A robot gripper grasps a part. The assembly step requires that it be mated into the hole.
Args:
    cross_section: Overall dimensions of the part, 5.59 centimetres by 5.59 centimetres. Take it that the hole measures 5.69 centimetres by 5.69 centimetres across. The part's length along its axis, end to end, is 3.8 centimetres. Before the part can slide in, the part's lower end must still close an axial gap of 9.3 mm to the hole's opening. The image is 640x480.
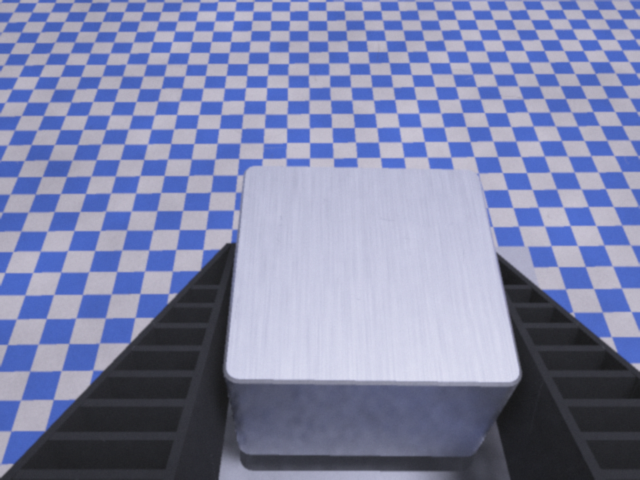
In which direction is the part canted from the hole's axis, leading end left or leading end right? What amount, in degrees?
Left, 1°
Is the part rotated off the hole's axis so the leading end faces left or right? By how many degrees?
Left, 1°
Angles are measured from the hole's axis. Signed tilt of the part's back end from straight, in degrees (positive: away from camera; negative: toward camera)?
-3°
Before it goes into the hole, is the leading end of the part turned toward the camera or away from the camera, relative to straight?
away
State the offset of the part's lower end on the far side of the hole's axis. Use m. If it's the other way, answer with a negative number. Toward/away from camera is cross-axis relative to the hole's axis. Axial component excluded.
0.000
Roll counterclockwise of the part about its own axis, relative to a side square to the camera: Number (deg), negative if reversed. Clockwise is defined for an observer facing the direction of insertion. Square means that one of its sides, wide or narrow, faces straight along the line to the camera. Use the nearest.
9
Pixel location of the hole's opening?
(353, 366)
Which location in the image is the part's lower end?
(354, 348)
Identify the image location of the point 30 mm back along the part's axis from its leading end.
(364, 282)
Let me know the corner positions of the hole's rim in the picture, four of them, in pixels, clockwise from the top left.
(254, 281), (445, 281), (475, 471), (238, 470)
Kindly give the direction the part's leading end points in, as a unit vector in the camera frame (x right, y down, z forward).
[-0.03, 0.62, 0.79]
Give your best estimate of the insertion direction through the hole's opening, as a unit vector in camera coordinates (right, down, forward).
[-0.01, 0.66, 0.76]
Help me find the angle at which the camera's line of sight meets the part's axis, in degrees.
29°
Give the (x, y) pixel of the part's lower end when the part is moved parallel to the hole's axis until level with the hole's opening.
(353, 366)
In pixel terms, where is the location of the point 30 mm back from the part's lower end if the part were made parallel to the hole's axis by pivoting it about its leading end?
(361, 277)
